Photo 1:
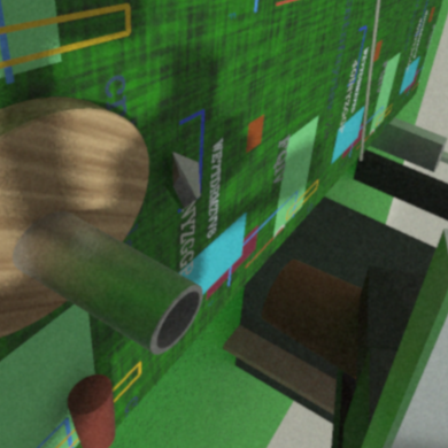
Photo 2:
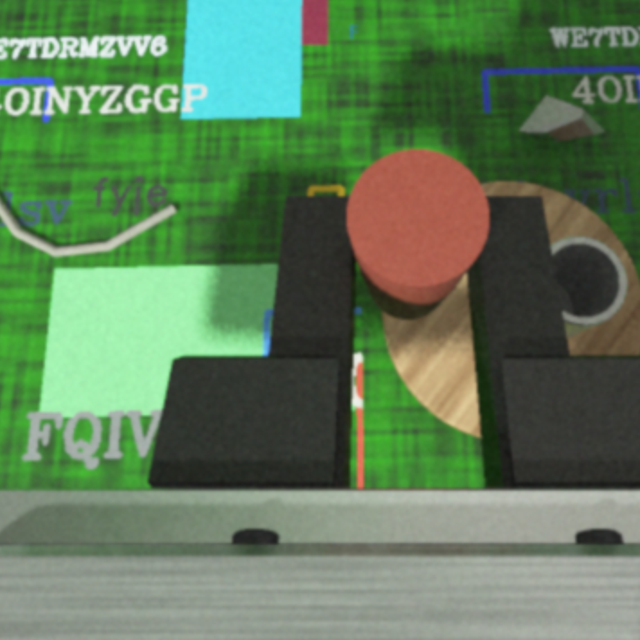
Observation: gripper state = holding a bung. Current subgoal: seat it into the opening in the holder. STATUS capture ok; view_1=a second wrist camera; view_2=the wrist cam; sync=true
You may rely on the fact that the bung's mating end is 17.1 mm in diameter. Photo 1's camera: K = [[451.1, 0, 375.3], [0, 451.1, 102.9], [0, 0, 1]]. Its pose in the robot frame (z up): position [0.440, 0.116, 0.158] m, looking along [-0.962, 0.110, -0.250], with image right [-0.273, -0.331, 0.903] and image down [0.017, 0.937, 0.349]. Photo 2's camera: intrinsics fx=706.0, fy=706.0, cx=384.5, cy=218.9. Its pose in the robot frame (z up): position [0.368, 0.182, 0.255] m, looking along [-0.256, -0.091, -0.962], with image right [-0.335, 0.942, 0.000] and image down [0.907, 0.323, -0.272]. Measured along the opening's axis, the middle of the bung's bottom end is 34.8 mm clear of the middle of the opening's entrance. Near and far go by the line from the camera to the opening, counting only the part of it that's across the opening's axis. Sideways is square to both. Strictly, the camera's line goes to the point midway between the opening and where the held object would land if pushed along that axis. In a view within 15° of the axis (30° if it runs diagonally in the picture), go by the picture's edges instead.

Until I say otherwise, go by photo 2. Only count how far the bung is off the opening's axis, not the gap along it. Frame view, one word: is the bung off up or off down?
down

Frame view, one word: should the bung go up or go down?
up

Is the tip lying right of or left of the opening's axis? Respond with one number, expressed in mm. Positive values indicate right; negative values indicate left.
-42.3

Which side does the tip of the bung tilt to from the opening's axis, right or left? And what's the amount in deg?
0 deg
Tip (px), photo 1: x=280, y=289
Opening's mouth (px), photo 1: x=179, y=319
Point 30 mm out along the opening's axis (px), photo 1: x=260, y=366
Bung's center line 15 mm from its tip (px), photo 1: x=335, y=318
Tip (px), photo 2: x=407, y=280
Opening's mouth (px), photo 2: x=581, y=279
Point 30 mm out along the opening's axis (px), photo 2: x=623, y=250
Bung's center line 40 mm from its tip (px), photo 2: x=416, y=223
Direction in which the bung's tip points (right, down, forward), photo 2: [0.00, 0.27, 0.96]
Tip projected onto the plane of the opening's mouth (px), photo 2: x=402, y=308
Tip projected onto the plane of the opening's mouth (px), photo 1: x=165, y=228

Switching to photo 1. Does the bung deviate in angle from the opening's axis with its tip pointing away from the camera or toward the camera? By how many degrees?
0 deg

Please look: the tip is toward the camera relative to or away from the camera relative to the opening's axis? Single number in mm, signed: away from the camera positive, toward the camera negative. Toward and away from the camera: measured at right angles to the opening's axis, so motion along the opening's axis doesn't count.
-38.9
